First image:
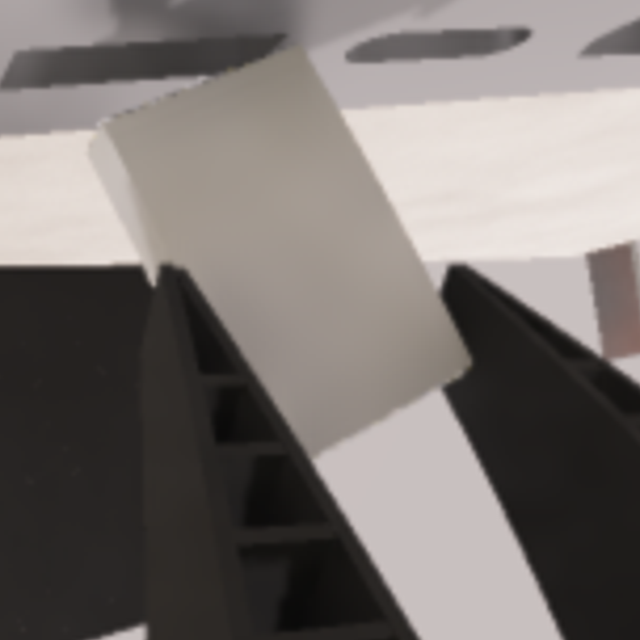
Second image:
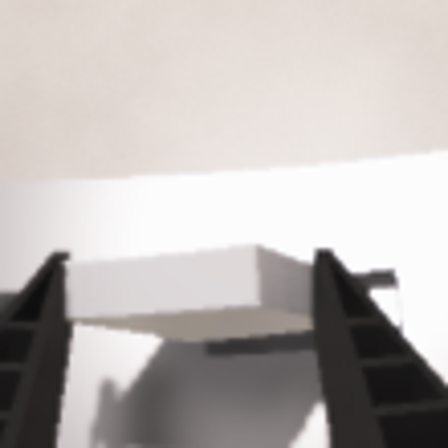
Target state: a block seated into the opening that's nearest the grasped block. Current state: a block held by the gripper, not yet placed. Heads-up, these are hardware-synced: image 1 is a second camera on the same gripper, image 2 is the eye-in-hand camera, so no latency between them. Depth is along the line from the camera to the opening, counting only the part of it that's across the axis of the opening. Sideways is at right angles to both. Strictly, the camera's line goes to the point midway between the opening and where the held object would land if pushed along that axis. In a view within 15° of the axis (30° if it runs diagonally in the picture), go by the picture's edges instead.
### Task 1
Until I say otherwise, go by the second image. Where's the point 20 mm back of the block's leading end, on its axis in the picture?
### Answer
(221, 300)
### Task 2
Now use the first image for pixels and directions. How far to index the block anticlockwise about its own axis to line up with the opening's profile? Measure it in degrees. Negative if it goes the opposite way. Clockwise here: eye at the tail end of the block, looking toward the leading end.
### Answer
0
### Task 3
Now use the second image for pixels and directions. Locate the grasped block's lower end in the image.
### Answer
(267, 310)
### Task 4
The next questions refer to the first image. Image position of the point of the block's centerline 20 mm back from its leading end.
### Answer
(275, 245)
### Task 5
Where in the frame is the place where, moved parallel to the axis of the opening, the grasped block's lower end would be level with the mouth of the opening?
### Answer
(186, 59)
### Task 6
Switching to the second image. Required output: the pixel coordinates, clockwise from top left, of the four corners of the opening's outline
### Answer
(204, 282), (397, 266), (404, 341), (205, 356)
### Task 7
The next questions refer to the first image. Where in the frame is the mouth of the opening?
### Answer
(141, 62)
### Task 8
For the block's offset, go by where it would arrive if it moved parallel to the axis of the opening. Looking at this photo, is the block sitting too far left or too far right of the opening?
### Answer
It's sitting too far right.
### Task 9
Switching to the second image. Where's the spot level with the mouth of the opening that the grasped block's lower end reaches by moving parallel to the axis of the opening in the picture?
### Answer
(269, 316)
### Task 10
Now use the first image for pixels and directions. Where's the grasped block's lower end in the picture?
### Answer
(193, 95)
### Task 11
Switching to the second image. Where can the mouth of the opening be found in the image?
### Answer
(302, 313)
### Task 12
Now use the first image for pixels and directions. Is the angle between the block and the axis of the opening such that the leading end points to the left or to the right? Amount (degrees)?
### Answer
18 degrees left
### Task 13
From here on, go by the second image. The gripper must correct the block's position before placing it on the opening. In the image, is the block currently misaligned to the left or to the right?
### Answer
To the left
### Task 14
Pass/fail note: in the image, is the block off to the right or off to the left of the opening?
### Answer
Off to the left
